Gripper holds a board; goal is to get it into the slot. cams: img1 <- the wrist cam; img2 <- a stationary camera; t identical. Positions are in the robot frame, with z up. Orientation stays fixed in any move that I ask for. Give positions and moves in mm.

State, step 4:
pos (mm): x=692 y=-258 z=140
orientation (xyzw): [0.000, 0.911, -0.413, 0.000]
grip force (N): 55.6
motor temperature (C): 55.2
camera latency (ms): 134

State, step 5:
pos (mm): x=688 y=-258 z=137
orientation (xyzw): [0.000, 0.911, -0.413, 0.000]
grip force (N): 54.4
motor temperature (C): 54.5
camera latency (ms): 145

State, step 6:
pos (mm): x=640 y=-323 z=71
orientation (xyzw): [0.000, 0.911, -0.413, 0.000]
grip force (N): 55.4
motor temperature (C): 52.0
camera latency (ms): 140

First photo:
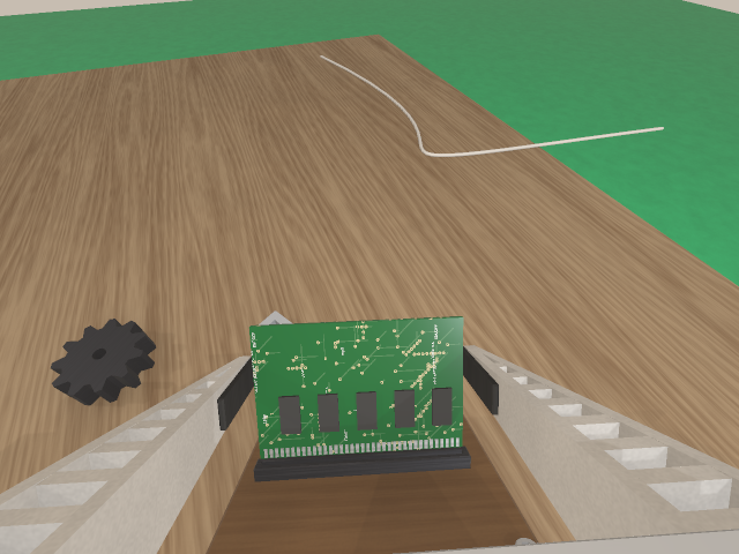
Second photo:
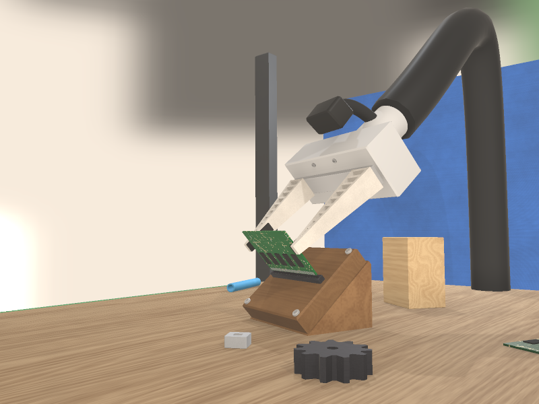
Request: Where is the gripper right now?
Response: x=640 y=-323 z=71
